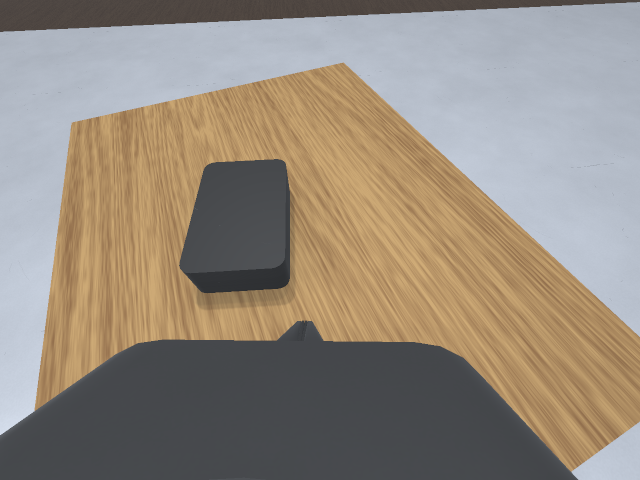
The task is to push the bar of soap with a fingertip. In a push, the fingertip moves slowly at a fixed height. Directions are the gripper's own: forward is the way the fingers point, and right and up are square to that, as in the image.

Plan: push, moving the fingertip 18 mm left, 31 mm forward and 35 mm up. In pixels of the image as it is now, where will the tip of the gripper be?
[278, 248]

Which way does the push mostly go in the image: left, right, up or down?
up

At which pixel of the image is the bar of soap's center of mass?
[244, 220]

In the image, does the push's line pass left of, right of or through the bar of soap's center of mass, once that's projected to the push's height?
Right of it

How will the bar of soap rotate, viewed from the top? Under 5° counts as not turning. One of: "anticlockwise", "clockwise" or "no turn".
anticlockwise

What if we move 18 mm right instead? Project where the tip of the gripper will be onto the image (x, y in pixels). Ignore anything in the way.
[340, 325]

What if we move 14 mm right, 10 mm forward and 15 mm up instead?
[332, 290]
